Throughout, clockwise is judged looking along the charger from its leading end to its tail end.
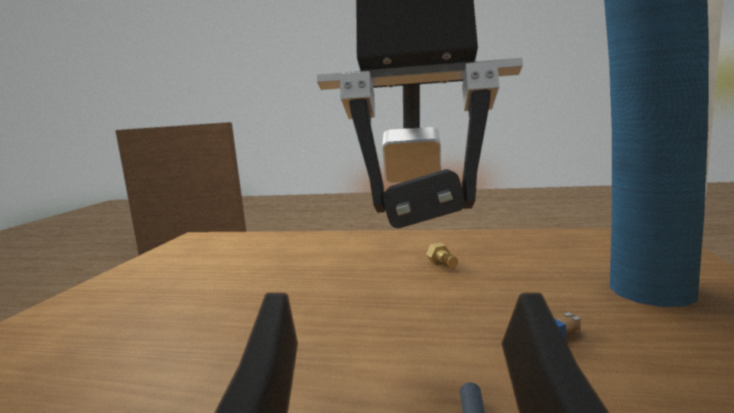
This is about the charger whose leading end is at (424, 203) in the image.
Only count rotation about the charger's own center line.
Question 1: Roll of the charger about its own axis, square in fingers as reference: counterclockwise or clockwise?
Counterclockwise

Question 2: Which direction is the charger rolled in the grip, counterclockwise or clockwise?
Counterclockwise
